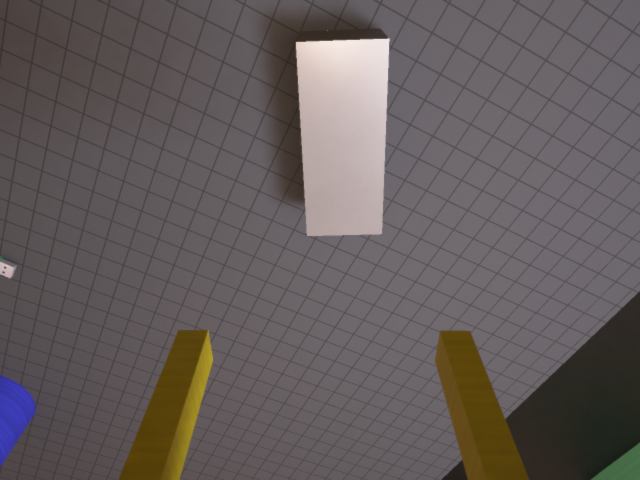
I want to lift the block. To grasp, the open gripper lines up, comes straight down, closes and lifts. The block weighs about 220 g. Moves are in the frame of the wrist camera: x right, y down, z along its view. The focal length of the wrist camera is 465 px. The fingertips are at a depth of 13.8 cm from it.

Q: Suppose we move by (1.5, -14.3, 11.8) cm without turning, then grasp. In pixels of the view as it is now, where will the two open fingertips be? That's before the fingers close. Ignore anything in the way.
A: (288, 36) and (410, 36)

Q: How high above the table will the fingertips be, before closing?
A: 2.5 cm

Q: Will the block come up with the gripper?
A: Yes.

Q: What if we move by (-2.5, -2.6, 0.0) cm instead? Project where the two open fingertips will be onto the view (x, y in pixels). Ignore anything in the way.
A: (126, 256) and (351, 257)

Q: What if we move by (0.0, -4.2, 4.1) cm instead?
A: (236, 210) and (410, 210)

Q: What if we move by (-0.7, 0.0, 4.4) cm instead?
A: (219, 318) and (390, 318)

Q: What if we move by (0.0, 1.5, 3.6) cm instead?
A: (233, 362) and (412, 363)

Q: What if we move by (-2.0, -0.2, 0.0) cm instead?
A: (144, 334) and (369, 335)

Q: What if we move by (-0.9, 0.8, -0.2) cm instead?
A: (179, 373) and (408, 374)

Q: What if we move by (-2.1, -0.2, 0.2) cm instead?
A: (143, 333) and (364, 333)

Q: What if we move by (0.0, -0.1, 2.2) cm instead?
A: (226, 327) and (420, 327)
